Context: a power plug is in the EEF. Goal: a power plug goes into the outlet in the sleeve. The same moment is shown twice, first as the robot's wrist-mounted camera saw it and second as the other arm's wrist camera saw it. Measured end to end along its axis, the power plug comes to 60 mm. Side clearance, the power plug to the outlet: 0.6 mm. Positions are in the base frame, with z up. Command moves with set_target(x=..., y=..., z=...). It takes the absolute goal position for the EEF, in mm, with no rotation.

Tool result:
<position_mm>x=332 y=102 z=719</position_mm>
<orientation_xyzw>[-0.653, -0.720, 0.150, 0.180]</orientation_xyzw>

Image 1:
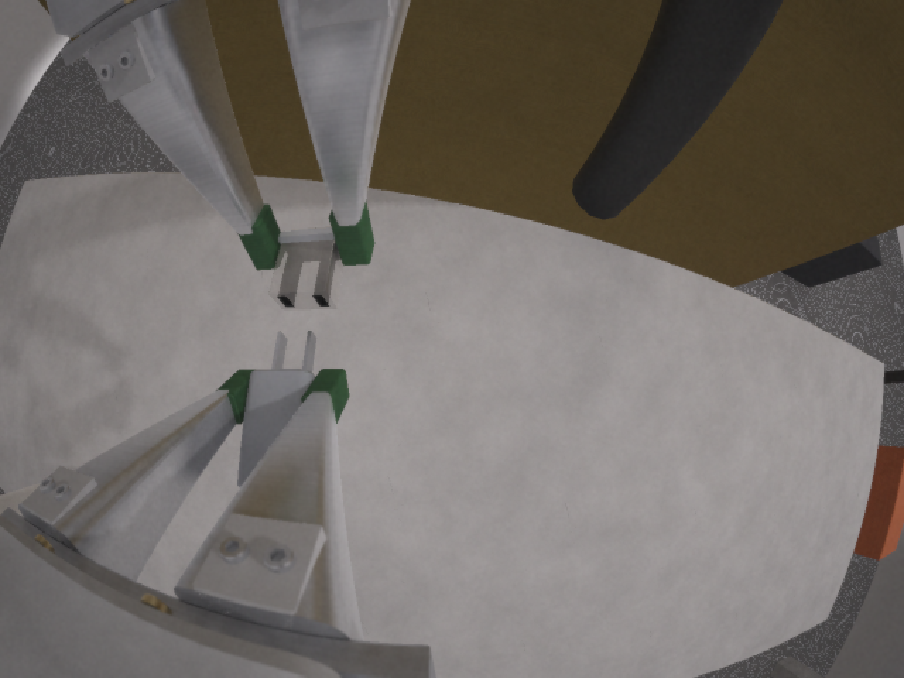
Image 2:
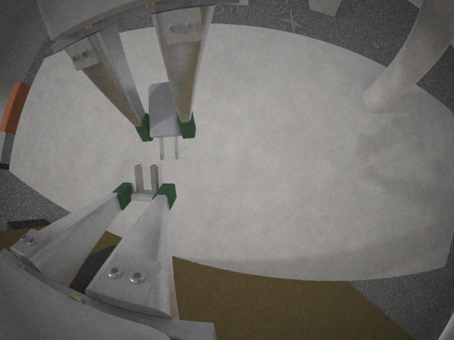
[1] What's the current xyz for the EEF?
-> x=332 y=102 z=719
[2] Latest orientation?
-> [-0.653, -0.720, 0.150, 0.180]
